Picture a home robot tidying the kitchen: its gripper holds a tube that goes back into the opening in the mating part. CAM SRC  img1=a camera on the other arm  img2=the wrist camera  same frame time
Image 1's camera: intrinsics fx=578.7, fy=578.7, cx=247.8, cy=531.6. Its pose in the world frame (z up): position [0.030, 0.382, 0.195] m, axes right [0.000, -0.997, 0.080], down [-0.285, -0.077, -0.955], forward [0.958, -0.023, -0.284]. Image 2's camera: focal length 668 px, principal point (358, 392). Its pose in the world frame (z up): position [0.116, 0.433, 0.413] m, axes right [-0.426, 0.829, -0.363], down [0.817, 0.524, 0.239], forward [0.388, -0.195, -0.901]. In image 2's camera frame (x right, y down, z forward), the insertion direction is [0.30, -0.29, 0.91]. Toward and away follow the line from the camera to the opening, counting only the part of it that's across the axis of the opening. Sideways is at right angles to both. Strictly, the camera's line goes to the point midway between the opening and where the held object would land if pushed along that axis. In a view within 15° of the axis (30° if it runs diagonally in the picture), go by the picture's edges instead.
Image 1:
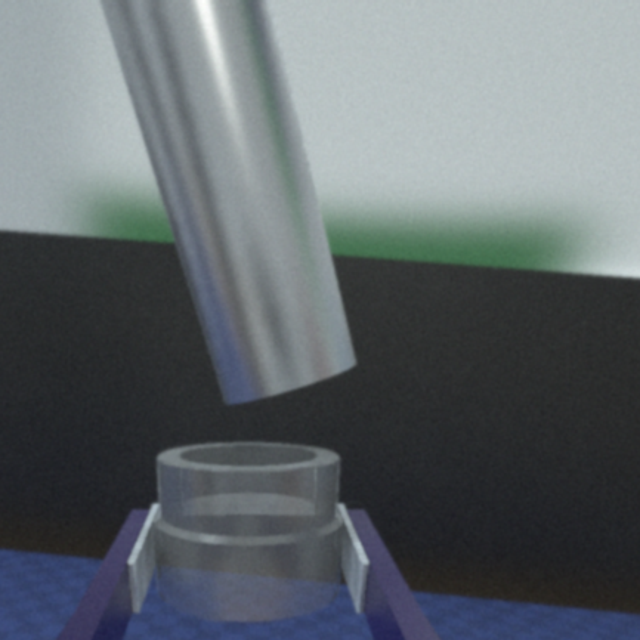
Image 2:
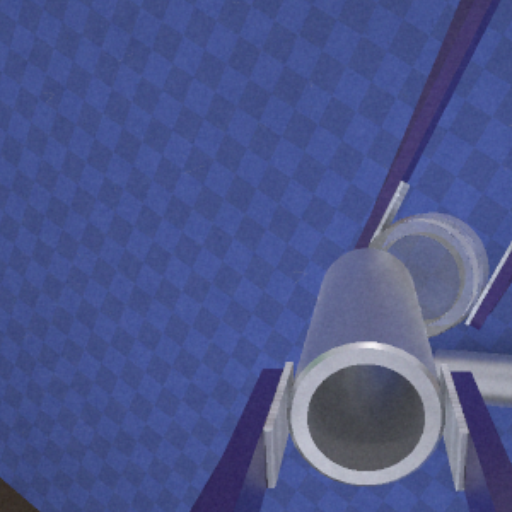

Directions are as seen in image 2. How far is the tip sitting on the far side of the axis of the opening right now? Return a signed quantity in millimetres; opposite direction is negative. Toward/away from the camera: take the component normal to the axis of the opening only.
13
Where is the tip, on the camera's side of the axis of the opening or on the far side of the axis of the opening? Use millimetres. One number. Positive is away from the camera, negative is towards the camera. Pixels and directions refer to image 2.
13
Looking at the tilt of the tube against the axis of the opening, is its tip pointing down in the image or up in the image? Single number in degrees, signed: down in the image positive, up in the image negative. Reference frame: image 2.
-12.7
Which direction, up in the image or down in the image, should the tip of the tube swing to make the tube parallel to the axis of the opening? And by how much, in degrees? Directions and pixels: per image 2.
down, 12.7°
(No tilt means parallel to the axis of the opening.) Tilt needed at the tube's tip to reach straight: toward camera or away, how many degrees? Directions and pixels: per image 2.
Toward, 11.6°
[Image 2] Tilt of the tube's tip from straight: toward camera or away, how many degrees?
Away, 11.6°
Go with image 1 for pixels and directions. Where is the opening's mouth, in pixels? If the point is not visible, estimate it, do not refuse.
(248, 454)
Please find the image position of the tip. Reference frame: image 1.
(289, 382)
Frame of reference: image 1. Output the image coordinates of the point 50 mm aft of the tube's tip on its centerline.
(228, 160)
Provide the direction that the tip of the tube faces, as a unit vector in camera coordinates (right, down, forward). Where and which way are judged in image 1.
[0.29, 0.90, 0.31]
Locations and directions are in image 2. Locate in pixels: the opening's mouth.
(414, 281)
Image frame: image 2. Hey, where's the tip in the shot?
(367, 295)
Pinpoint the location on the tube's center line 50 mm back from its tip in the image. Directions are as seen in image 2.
(367, 339)
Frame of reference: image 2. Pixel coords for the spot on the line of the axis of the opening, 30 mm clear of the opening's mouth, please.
(393, 293)
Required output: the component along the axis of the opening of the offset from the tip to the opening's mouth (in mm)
16 mm
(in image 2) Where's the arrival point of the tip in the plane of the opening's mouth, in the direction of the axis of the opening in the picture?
(380, 288)
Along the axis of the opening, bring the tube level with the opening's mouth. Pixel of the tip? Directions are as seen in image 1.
(288, 449)
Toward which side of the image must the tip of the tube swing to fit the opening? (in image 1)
Left
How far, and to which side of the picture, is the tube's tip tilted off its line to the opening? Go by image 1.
16.8° to the right
